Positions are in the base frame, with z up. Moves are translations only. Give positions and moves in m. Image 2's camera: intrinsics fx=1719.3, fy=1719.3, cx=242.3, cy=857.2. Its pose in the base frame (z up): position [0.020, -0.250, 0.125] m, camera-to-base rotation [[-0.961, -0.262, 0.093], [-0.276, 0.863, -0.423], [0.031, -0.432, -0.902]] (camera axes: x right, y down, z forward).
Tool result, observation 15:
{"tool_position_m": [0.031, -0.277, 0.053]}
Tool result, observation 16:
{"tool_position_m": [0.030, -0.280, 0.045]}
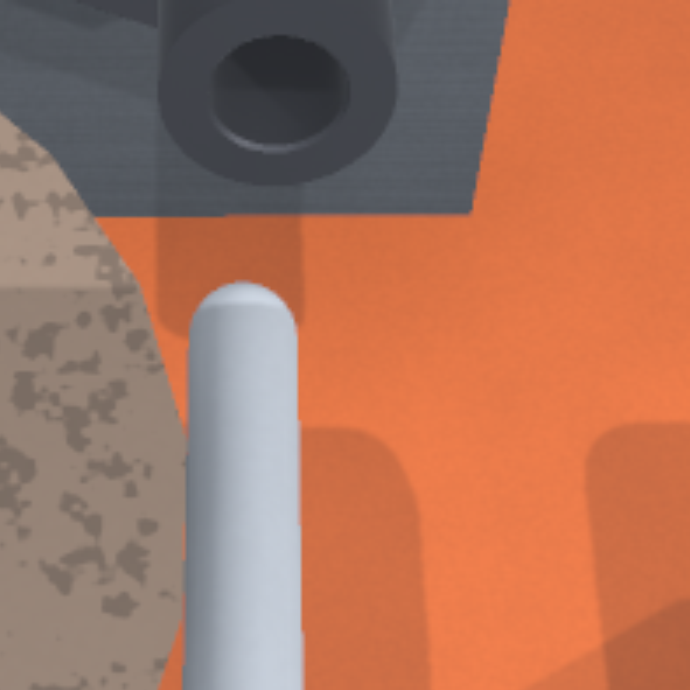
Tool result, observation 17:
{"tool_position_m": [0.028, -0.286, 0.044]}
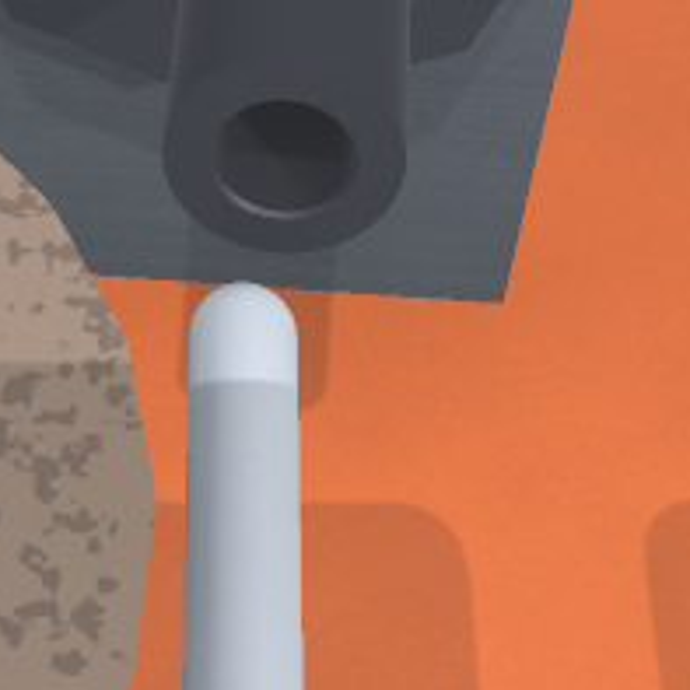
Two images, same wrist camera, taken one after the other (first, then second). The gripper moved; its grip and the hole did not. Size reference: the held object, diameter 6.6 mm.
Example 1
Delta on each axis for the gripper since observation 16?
[-0.002, -0.006, -0.001]
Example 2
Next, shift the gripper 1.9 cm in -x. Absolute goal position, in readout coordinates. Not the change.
[0.009, -0.286, 0.044]
